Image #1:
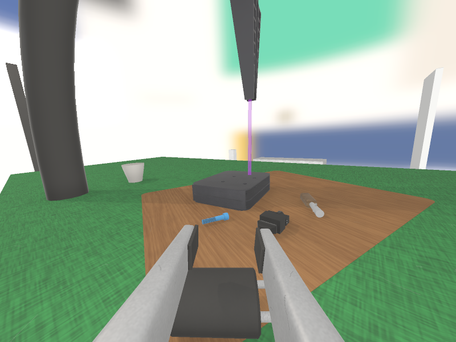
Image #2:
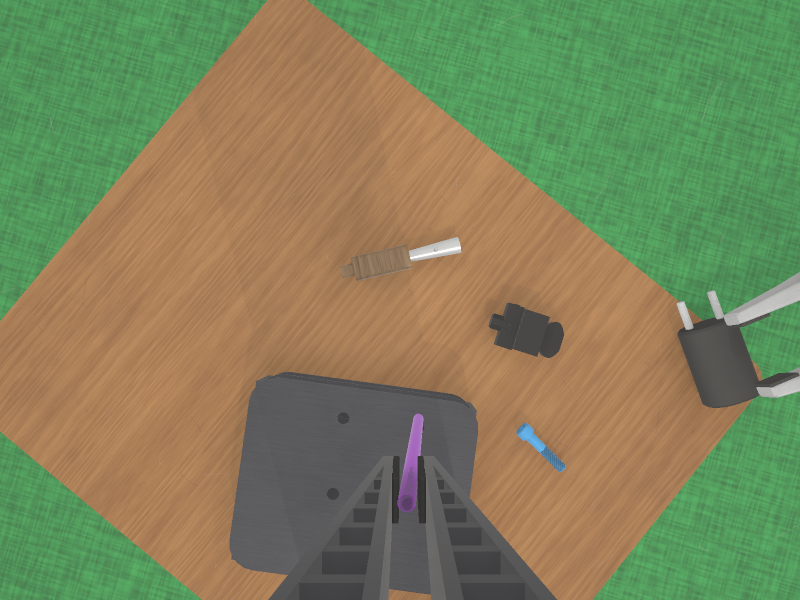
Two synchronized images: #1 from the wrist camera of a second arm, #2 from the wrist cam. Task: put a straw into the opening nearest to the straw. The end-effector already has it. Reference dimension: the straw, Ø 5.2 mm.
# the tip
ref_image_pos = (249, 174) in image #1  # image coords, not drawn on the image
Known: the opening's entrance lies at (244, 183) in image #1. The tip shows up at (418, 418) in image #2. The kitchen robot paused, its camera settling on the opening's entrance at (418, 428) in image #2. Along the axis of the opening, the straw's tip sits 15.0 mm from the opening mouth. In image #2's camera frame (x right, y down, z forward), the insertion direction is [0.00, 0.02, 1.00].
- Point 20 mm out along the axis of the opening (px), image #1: (244, 171)
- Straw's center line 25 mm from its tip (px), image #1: (249, 158)
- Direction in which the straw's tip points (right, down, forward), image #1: [0.02, 0.99, 0.15]
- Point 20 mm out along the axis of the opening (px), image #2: (419, 436)
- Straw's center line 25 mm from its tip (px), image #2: (417, 427)
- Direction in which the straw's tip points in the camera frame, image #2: [0.05, 0.04, 1.00]
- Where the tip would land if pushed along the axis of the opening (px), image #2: (417, 413)
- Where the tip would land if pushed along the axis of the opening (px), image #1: (249, 184)
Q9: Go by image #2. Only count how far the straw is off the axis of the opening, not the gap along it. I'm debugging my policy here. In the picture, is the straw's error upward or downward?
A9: Upward
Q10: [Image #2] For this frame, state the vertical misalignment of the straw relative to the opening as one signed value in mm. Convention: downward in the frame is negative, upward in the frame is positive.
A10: +8.3 mm
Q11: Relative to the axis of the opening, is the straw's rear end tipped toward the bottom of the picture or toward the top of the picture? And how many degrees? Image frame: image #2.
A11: Up, 1 degree
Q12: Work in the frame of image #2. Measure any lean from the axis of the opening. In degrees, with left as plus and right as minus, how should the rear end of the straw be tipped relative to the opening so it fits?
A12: -3°
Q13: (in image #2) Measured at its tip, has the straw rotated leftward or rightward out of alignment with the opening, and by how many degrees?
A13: Rightward, 3°
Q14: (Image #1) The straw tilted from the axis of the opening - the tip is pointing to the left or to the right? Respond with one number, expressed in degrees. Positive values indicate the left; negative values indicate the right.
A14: +2
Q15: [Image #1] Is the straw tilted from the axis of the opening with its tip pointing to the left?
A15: Yes
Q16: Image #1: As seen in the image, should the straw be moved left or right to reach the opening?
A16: Left
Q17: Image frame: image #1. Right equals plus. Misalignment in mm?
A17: 8.0 mm
